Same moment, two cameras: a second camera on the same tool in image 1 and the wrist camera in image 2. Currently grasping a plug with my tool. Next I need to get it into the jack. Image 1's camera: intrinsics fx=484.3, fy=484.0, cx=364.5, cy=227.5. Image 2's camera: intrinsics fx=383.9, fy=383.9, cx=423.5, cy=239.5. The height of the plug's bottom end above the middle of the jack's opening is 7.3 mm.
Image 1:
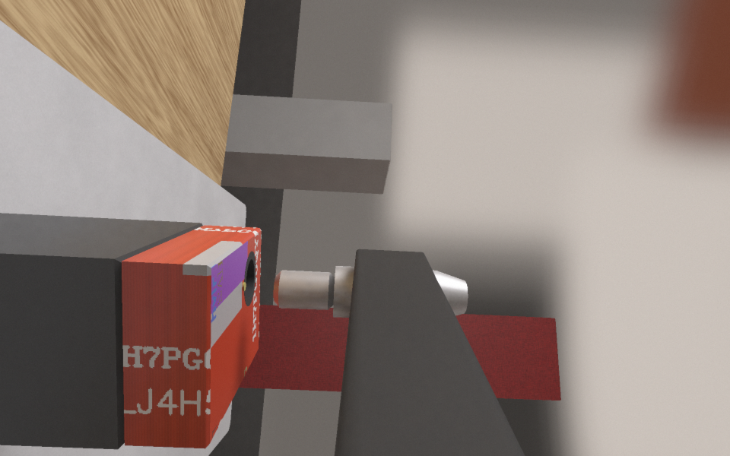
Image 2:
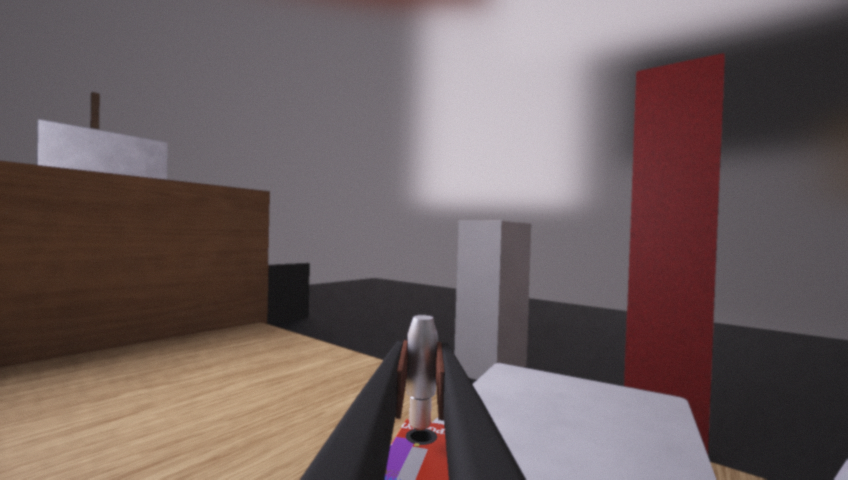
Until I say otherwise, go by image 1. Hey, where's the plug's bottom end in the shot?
(275, 288)
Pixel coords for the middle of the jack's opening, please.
(250, 278)
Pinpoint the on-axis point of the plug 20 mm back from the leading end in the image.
(359, 292)
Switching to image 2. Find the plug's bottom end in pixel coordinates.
(419, 426)
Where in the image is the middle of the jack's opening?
(421, 436)
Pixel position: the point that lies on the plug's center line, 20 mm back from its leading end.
(421, 378)
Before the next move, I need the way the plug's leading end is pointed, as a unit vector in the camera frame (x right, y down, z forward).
[-0.03, 1.00, 0.01]
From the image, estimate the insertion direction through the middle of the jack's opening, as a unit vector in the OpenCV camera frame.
[-0.03, 1.00, 0.02]
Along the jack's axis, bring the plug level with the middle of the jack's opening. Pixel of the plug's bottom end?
(419, 443)
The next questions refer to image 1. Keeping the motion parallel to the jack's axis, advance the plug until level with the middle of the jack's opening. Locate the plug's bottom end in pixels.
(244, 287)
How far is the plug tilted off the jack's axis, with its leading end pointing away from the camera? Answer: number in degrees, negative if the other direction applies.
-0.3
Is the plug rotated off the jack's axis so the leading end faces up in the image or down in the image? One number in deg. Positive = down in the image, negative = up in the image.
0.1
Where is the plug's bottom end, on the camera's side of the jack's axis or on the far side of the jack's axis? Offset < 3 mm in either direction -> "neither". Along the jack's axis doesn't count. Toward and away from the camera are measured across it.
camera's side
